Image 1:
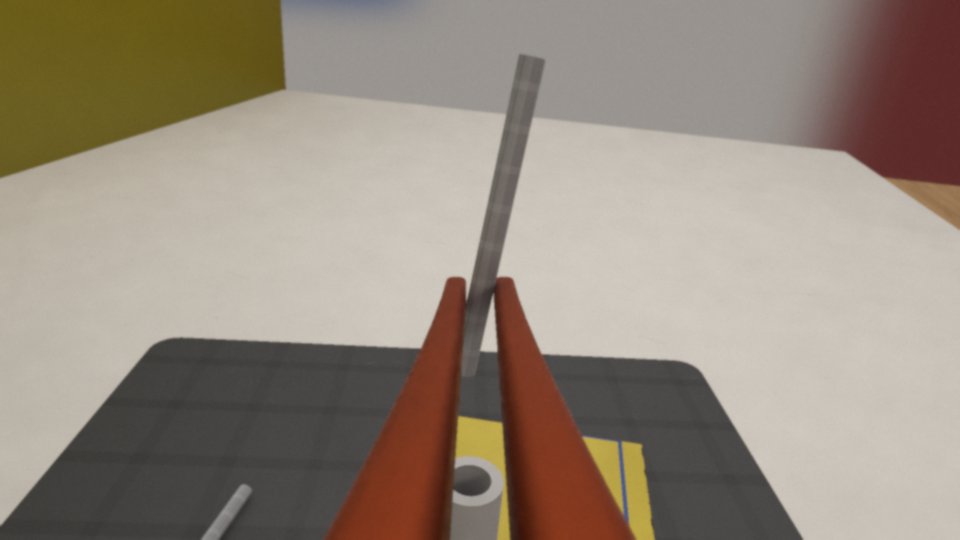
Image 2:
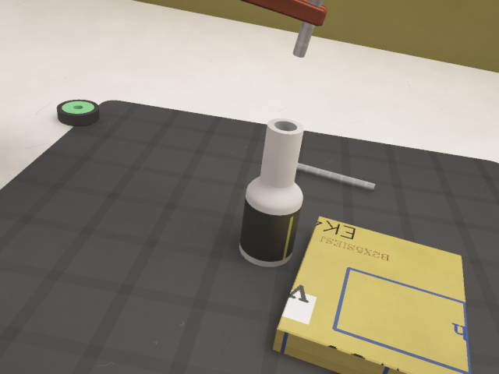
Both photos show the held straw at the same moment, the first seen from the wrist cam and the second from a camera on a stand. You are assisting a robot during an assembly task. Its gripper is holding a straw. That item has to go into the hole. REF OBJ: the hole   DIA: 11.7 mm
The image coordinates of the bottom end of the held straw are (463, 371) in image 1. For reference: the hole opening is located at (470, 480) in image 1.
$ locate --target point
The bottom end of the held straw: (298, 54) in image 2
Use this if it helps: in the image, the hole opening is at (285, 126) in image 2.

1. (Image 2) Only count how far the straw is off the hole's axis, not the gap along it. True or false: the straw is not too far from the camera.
False
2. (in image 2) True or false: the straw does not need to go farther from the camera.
True
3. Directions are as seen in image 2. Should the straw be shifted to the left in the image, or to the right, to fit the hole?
It should be shifted to the left.
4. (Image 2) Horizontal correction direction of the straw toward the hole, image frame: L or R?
L
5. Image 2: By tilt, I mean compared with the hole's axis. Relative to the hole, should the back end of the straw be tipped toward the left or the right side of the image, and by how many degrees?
Toward the left side, 7.9 degrees
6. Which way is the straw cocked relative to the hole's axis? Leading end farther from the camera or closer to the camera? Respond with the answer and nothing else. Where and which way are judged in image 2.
farther
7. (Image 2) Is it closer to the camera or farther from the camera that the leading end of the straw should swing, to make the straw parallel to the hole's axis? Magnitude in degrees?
8.0 degrees closer
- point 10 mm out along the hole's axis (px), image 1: (472, 451)
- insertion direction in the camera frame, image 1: [-0.07, 0.90, 0.43]
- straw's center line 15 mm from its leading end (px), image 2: (308, 23)
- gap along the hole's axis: 35 mm
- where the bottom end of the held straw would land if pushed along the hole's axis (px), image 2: (287, 123)
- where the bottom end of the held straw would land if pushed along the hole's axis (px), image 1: (455, 478)
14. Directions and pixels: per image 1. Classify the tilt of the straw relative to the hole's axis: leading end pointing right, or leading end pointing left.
left
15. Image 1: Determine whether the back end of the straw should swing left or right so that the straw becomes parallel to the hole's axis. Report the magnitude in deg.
7.2 degrees left
